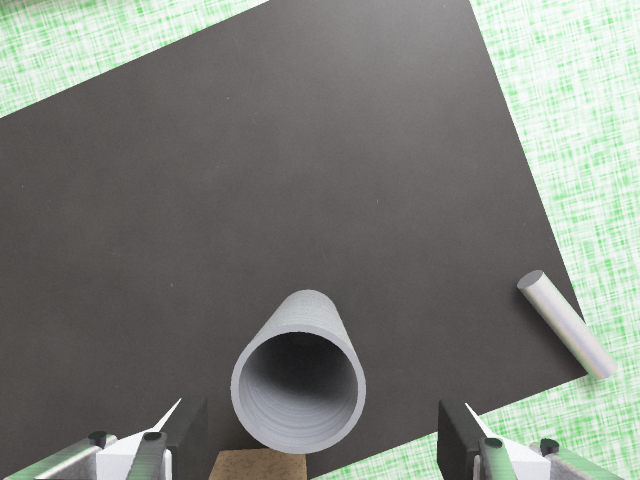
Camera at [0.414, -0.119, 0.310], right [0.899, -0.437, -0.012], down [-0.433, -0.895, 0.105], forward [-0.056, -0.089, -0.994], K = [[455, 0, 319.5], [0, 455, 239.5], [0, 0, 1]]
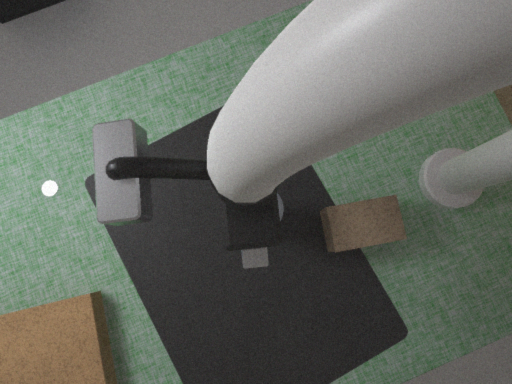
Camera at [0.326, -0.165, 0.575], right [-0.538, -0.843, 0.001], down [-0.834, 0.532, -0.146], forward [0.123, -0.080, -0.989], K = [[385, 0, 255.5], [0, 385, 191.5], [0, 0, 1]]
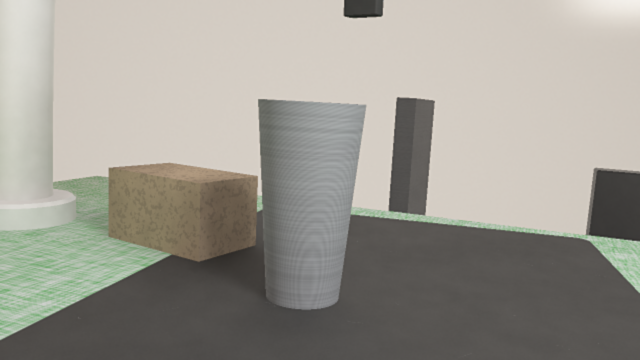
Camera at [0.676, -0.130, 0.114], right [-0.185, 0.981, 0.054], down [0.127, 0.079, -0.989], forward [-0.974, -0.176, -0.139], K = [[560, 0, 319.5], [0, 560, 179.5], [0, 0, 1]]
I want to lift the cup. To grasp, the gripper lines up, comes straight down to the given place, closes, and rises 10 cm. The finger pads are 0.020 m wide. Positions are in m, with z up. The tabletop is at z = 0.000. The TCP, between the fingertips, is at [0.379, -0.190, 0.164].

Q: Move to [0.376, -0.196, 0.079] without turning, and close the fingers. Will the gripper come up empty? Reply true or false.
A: true

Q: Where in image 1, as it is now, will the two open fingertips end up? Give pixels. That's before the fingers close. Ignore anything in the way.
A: [249, 354] and [396, 357]

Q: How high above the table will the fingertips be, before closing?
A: 0.079 m

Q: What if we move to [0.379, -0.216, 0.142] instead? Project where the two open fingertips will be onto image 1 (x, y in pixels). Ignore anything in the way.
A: [253, 454] and [450, 457]

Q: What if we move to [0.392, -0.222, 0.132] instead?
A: [291, 441] and [478, 444]
